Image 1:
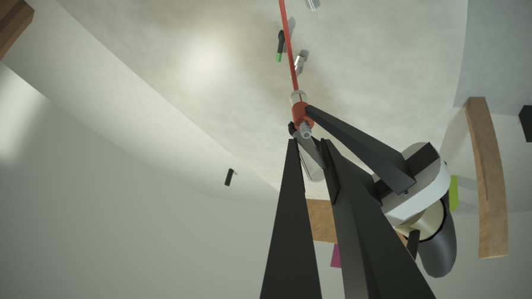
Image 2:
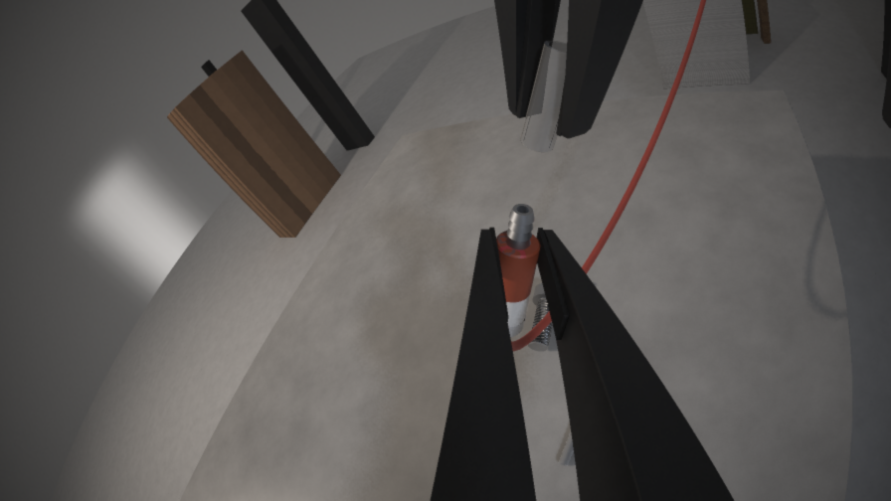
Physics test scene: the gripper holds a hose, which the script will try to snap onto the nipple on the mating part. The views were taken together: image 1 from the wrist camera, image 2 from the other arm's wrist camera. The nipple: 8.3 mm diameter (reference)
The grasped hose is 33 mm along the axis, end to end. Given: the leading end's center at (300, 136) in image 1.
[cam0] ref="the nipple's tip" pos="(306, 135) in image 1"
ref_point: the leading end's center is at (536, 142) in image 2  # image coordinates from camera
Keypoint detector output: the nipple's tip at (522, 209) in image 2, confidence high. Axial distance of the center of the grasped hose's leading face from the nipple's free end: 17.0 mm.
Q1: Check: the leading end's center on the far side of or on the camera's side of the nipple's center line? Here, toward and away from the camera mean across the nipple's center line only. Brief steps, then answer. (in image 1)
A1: Image 1: leading end at (300, 136), nipple at (306, 135)
Image 2: leading end at (536, 142), nipple at (522, 209)
Let g be the gap along the axis, d the offset away from image 1's camera, and s the offset to the right in image 1
s ≈ -4.1 mm
In image 1 it looks -0.1 mm out along the axis: 0.62 g + 0.79 d + 0.02 s = -0.1
In image 2 it looks 21.9 mm out along the axis: 0.83 g - 0.51 d - 0.22 s = 21.9
Solving: g = 17.1 mm, d = -13.4 mm
Final answer: Camera's side
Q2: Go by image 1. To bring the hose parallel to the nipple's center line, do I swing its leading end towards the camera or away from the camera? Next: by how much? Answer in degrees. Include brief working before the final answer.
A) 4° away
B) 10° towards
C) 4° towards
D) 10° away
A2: If it were straight, the hose would be seen about 38° from end-on
It's seen about 42° from end-on
Its tail end leans 42 - 38 = 4° away from the camera, so its leading end points towards the camera
Final answer: A
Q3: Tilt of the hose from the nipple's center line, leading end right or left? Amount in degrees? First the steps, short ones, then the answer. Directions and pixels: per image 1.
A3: Leading end at (300, 136)
30 mm back along its center line: (316, 171)
If it were straight, that would be at (306, 171)
The difference has a component of 9.9 px right
At about 1.92 px/mm, that's 9.9 / 1.92 = 5.2 mm
Its tail end leans asin(5.2 / 30) = 10° that way, so its leading end points left
Final answer: 10° left
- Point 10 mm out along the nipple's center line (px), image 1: (308, 144)
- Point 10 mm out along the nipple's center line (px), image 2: (526, 182)
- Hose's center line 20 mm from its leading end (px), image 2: (552, 87)
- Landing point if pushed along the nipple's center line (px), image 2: (530, 187)
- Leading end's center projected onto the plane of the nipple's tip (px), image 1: (297, 120)
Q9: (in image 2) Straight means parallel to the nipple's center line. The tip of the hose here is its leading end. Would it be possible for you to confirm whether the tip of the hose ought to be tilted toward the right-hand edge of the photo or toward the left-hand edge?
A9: It ought to be tilted toward the right-hand edge.
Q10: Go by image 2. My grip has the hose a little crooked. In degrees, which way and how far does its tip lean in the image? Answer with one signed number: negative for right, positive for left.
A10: 8°
